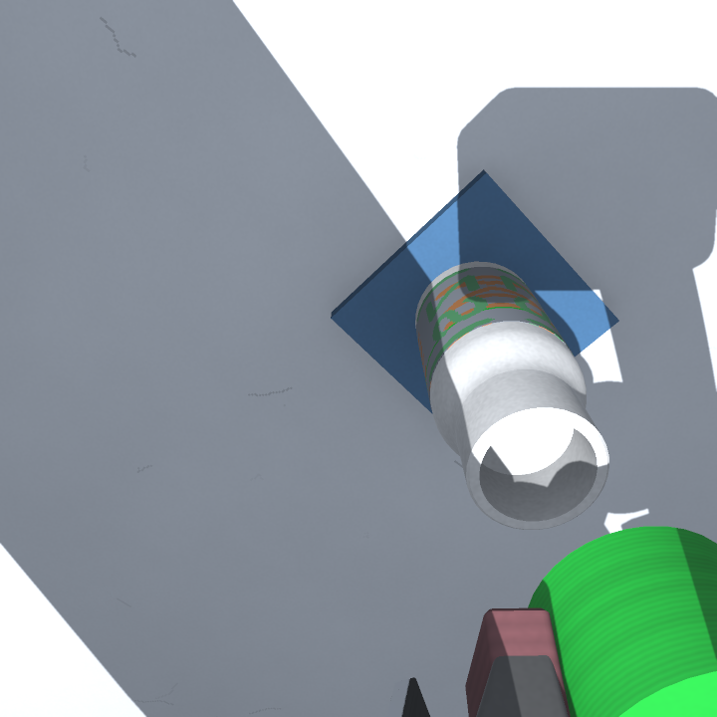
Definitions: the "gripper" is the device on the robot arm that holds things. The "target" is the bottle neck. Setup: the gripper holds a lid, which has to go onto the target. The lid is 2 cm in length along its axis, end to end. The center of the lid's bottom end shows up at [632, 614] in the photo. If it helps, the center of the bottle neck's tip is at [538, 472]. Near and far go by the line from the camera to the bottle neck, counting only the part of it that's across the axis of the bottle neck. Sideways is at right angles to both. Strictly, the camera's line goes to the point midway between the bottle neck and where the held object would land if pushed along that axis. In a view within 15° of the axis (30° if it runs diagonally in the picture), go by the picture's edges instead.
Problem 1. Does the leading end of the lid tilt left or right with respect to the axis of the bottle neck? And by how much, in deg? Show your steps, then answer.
Leading end at [632, 614]
10 mm back along its center line: [670, 685]
If it were straight, that would be at [665, 684]
The difference has a component of 4.1 px right
At about 10.05 px/mm, that's 4.1 / 10.05 = 0.4 mm
Its rear end leans asin(0.4 / 10) = 2° that way, so its leading end points left
=> Left, 2°
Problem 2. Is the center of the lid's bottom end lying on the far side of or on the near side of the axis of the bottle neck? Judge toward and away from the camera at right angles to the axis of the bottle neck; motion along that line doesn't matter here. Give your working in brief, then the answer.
Leading end at [632, 614], bottle neck at [538, 472]
Gap along the axis ≈ 24.6 mm
Pushed straight on, it lands at [575, 493]
Its miss has a component of 32.9 px to the far side
Scale that way ≈ 5.85 px/mm
Offset = 32.9 / 5.85 = 5.6 mm
=> Far side
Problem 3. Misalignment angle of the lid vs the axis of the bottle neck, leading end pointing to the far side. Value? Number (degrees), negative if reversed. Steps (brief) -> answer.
Leading end at [632, 614]
10 mm back along its center line: [670, 685]
If it were straight, that would be at [665, 684]
The difference has a component of 2.1 px to the far side
At about 7.13 px/mm, that's 2.1 / 7.13 = 0.3 mm
Its rear end leans asin(0.3 / 10) = 2° that way, so its leading end points to the near side
=> -2
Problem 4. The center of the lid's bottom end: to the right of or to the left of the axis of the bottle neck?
Right
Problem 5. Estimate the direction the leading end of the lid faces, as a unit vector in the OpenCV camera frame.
[-0.05, -0.41, 0.91]
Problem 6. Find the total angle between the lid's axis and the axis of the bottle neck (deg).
3°
